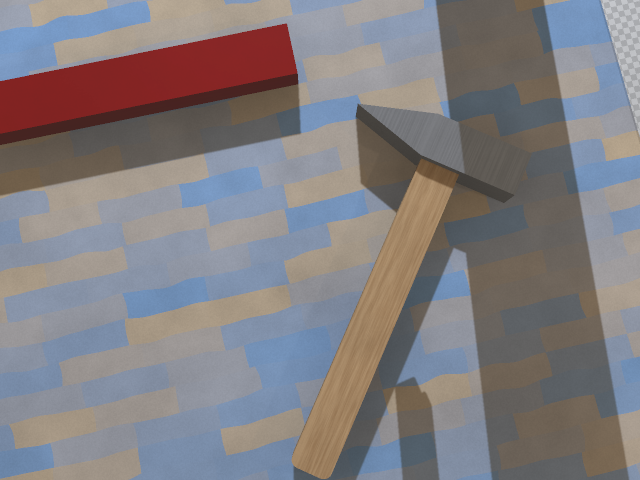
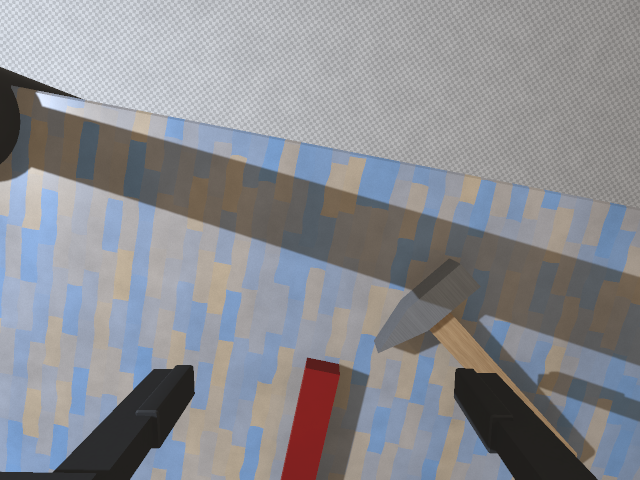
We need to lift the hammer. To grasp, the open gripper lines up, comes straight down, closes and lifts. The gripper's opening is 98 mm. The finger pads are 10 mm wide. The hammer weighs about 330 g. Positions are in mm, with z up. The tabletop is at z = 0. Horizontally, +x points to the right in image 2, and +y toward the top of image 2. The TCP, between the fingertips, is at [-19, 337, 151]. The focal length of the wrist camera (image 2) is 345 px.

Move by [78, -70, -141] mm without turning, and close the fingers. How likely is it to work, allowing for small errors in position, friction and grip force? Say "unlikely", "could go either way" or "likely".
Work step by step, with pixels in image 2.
Open fingertips: [360, 368] and [481, 369]
Their height above the table: 10 mm
Way in: a finger hits the hammer at [487, 367].
Answer: unlikely
